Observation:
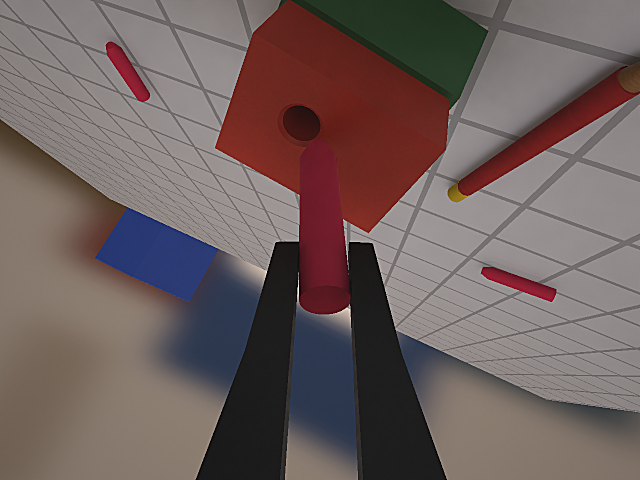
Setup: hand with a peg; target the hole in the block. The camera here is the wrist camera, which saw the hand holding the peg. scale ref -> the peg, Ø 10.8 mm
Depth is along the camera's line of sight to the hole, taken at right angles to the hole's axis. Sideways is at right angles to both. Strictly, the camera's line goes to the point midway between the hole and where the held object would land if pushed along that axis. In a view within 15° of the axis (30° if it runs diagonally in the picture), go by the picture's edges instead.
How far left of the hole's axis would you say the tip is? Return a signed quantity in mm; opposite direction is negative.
-7.6
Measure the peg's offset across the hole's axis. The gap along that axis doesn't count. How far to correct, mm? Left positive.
7.6 mm
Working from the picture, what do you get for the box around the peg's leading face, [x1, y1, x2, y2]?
[307, 139, 327, 155]
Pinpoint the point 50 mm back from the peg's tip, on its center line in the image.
(324, 285)
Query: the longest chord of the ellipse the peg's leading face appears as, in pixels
19 px
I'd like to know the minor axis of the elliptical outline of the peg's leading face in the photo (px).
16 px
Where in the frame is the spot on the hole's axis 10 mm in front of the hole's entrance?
(290, 143)
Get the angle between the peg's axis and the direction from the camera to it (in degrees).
35°
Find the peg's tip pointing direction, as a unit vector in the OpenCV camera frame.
[-0.02, -0.73, 0.68]
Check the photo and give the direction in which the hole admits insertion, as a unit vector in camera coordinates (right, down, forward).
[0.27, -0.69, 0.67]
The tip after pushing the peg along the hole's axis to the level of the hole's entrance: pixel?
(320, 140)
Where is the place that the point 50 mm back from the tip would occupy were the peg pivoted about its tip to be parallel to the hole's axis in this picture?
(256, 274)
